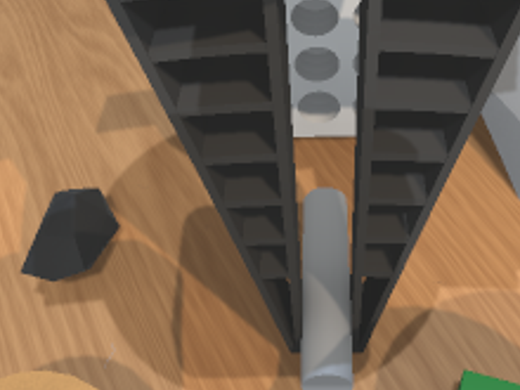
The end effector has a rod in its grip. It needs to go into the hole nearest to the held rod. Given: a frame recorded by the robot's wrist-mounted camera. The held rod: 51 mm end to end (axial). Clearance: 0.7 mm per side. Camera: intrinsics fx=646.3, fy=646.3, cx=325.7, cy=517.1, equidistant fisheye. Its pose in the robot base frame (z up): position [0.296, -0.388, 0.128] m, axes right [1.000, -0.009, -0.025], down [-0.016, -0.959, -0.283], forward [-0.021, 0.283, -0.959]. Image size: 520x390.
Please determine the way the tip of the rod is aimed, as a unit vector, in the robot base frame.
[0.00, 1.00, 0.00]
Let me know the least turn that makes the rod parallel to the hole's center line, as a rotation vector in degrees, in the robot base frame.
[0, 0, 0]
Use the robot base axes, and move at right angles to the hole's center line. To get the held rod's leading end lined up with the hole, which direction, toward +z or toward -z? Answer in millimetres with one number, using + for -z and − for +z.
0
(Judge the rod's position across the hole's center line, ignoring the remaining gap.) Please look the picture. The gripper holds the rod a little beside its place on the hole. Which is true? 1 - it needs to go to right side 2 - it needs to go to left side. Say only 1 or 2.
2
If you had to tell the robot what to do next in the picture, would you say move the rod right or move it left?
I'd say move it left.
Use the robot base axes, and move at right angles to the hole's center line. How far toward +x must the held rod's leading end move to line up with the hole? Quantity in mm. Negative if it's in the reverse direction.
-1
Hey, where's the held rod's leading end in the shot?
(325, 202)
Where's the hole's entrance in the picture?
(318, 107)
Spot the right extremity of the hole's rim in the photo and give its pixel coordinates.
(340, 107)
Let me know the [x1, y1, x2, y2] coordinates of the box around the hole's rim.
[297, 91, 340, 123]
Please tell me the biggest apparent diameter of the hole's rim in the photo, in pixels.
42 px
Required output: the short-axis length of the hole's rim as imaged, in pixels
31 px
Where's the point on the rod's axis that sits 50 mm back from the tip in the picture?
(327, 382)
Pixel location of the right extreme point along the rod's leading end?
(346, 202)
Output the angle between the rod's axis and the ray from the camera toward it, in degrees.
46 degrees
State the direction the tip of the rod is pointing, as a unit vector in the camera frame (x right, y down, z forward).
[-0.01, -0.96, 0.28]
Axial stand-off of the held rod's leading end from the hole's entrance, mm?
39 mm
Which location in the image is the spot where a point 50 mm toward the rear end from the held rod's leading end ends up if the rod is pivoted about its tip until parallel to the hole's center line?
(327, 382)
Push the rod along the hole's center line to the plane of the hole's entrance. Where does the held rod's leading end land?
(323, 107)
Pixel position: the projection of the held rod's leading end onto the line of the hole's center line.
(319, 202)
